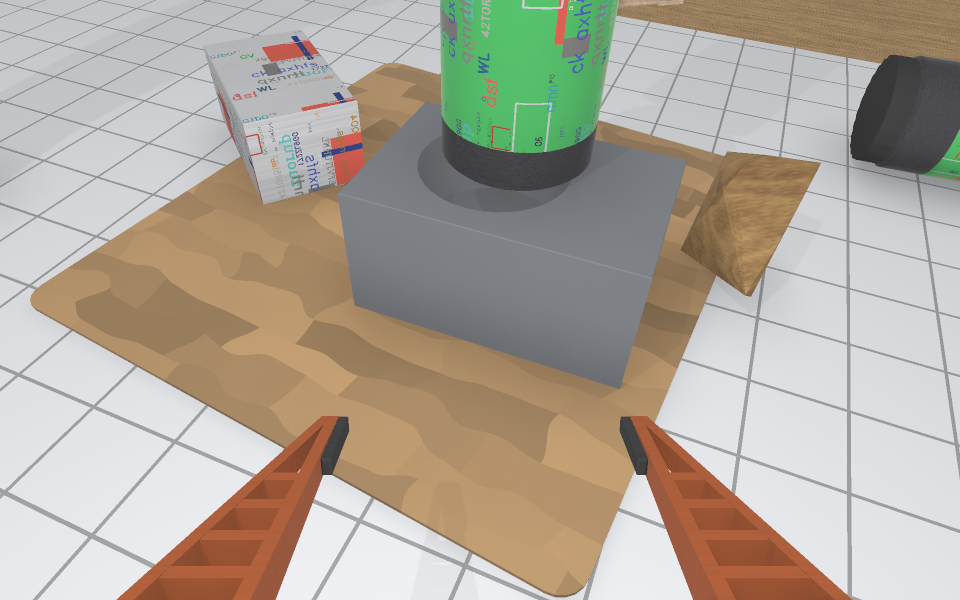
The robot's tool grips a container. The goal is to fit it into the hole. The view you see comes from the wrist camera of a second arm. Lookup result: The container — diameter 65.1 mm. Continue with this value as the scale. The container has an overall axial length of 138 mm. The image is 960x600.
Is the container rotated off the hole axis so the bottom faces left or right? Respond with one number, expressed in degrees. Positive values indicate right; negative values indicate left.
0
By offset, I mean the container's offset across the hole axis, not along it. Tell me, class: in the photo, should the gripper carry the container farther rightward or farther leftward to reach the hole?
It should carry it farther leftward.
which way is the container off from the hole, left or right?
right
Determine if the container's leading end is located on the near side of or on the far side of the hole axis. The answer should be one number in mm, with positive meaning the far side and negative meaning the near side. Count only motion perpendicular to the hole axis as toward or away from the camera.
10.5
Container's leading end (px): [516, 150]
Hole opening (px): [495, 165]
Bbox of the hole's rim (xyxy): [417, 125, 572, 212]
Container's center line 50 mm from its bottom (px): [525, 36]
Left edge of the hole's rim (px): [418, 160]
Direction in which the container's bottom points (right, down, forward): [-0.03, 0.72, 0.70]
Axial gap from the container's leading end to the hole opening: 1.5 mm
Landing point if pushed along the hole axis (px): [516, 153]
